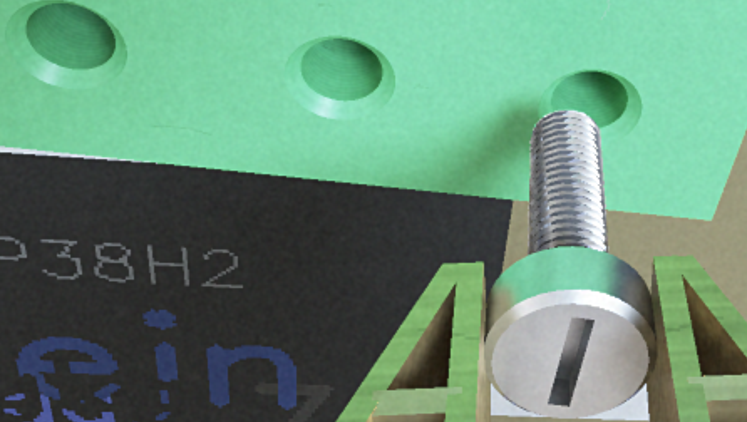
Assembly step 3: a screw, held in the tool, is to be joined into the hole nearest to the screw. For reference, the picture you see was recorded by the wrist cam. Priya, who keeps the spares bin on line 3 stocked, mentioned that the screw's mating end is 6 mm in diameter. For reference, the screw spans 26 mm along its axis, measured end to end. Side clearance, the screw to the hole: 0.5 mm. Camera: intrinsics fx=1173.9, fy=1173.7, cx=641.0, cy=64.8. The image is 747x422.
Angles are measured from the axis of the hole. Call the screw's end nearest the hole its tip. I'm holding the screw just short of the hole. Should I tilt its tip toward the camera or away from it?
Toward the camera.
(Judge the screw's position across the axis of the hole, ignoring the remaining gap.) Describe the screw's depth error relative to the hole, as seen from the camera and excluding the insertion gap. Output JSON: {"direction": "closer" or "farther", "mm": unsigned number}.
{"direction": "closer", "mm": 3}
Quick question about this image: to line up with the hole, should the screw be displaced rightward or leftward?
It should be displaced rightward.
